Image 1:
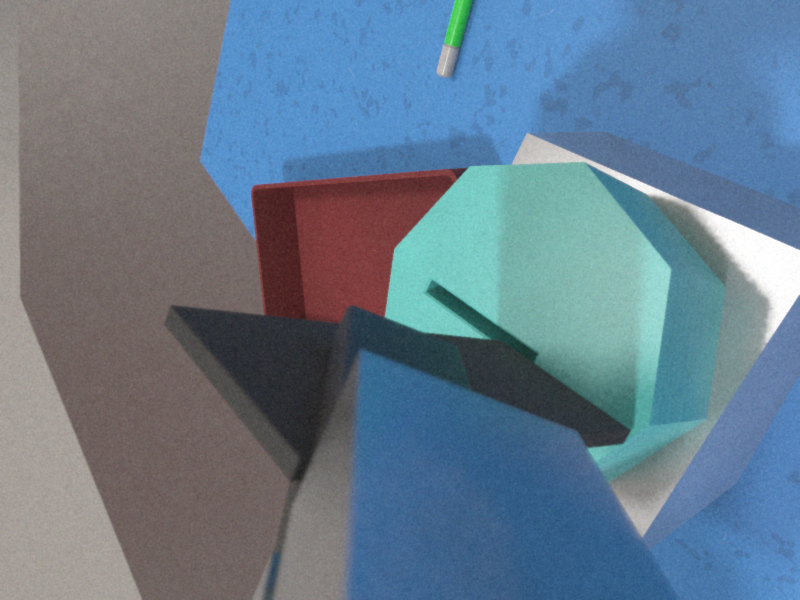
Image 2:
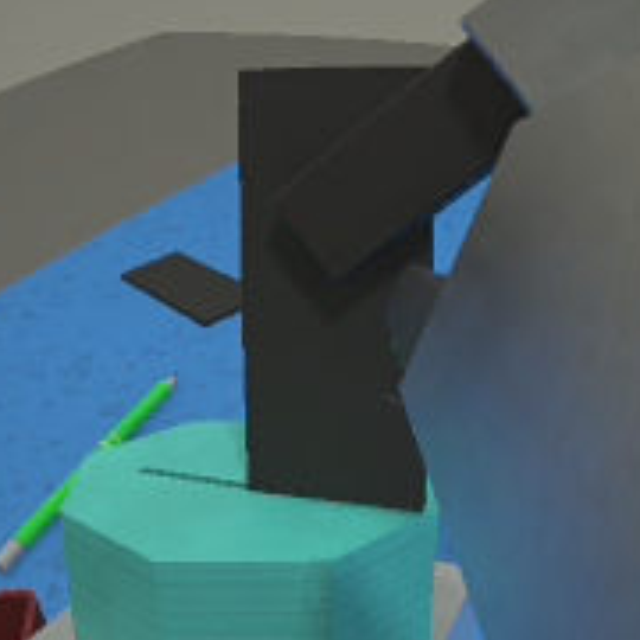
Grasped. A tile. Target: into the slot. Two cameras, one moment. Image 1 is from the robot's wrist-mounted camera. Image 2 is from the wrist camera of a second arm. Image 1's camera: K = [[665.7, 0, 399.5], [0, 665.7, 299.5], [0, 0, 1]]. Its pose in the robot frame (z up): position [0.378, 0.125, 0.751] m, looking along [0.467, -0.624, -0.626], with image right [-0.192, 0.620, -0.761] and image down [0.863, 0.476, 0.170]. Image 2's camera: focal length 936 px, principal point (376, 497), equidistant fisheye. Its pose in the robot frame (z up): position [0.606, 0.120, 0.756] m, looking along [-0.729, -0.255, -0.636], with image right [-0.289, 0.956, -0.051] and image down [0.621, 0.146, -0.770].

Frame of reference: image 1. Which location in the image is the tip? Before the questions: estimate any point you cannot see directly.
(558, 388)

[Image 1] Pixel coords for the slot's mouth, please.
(476, 320)

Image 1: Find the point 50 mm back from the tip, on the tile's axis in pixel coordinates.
(416, 385)

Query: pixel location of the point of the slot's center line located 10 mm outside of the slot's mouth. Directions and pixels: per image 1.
(453, 317)

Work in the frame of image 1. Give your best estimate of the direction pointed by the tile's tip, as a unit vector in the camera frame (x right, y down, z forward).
[0.69, 0.11, 0.72]

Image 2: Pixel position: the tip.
(335, 498)

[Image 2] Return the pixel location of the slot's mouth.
(216, 479)

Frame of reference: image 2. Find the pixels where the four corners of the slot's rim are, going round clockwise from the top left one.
(136, 471), (145, 465), (300, 489), (293, 495)

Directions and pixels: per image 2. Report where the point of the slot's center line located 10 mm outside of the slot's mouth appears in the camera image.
(214, 438)

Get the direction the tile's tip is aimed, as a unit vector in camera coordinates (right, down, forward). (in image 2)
[-0.01, 0.92, 0.38]

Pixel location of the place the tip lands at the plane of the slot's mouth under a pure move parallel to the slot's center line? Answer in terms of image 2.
(335, 501)

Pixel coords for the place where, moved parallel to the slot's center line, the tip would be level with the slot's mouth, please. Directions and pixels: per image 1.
(559, 388)

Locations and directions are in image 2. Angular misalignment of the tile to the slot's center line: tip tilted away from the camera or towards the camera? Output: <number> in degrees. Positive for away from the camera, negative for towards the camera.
-1

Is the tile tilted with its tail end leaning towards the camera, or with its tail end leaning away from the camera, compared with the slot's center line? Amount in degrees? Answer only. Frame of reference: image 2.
Away, 1°

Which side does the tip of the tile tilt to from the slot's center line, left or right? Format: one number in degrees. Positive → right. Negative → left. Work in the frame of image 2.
1

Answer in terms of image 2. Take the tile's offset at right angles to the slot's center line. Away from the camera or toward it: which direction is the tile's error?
Toward the camera.

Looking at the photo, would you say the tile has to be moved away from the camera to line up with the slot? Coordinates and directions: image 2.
Yes

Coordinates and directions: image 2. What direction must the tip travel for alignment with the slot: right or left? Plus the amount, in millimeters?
Left, 26.4 mm

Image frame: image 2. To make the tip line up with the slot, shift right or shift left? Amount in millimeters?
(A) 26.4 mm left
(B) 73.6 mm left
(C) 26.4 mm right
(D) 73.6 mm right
A

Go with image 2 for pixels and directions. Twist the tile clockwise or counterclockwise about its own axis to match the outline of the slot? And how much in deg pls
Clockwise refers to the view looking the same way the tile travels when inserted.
Clockwise, 1°

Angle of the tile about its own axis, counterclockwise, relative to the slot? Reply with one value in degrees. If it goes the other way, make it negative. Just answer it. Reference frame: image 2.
1
